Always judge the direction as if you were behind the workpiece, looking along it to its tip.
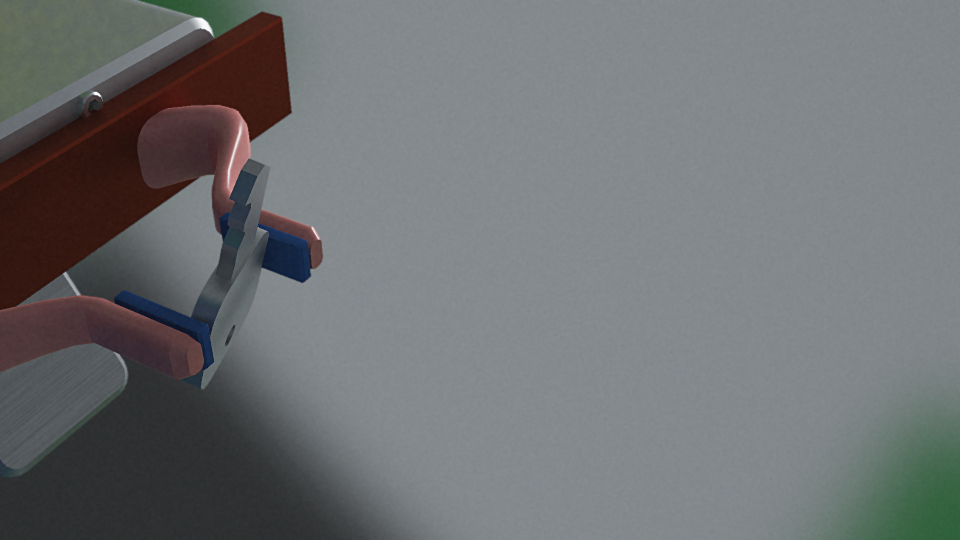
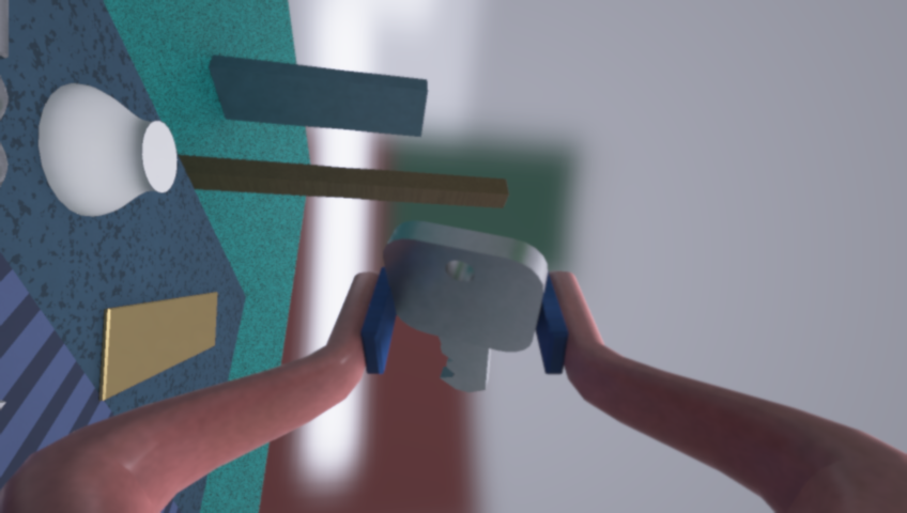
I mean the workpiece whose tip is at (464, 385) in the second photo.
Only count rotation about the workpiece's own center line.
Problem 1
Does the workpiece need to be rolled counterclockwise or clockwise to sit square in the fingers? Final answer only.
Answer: counterclockwise
